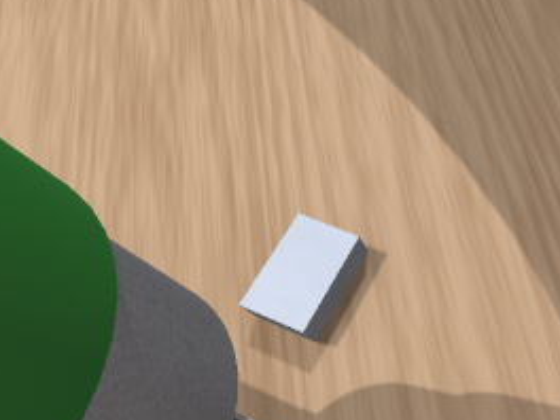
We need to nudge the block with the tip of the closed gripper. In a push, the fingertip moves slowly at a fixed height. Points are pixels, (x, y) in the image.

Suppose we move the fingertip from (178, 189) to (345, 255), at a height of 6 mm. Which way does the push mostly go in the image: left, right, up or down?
right

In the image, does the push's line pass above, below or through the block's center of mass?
Above it

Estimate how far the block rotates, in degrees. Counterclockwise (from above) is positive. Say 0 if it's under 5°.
-45
